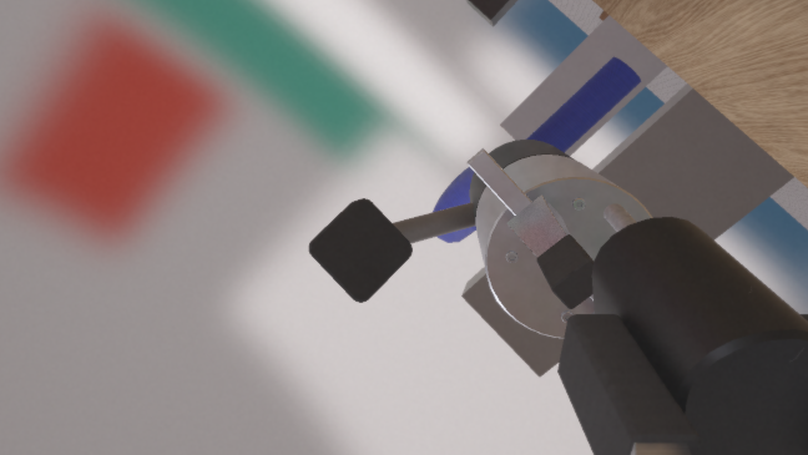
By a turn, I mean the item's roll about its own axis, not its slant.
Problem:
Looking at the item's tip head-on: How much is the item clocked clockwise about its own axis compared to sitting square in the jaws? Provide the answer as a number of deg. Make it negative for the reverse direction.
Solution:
14
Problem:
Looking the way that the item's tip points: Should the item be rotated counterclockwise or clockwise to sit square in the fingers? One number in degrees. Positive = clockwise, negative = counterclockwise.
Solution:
14
